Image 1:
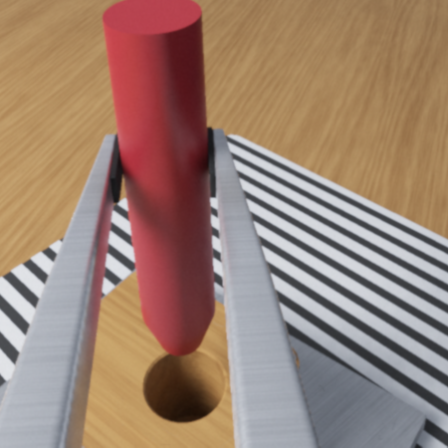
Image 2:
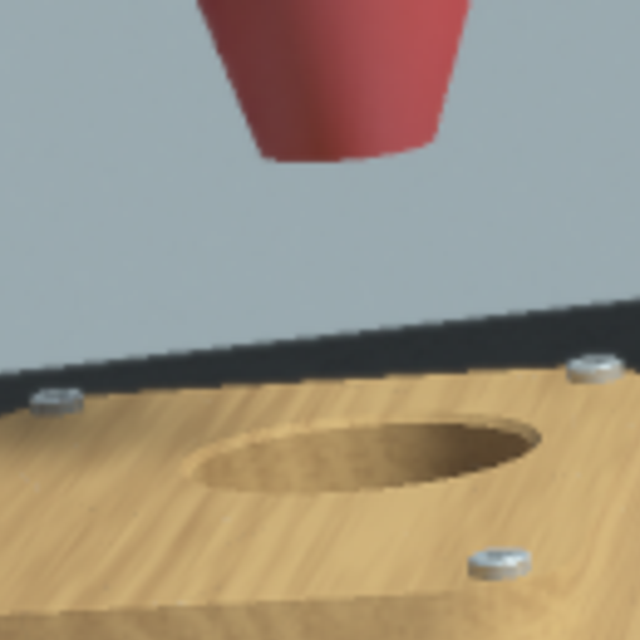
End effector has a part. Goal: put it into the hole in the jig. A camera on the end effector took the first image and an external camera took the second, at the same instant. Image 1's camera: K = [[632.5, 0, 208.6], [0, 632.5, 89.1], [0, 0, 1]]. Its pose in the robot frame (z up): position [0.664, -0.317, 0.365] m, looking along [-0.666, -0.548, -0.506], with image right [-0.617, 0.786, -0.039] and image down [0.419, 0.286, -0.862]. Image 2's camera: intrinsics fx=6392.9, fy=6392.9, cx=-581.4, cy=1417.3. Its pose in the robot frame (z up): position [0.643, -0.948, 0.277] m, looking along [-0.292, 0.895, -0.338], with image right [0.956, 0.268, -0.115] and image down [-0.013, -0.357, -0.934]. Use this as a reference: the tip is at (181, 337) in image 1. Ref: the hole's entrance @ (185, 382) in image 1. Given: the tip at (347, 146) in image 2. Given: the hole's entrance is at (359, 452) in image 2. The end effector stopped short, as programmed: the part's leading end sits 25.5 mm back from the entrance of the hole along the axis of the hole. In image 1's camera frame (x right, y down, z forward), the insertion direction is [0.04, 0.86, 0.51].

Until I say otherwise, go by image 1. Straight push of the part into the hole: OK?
Yes. It's lined up and straight, so push it straight in.
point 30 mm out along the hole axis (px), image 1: (179, 325)
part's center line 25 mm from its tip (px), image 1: (176, 284)
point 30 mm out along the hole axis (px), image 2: (335, 93)
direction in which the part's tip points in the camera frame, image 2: [0.12, 0.93, 0.34]
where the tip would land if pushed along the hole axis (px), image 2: (367, 449)
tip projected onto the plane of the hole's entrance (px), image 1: (185, 385)

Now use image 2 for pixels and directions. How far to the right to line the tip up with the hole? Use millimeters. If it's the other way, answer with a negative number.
-1
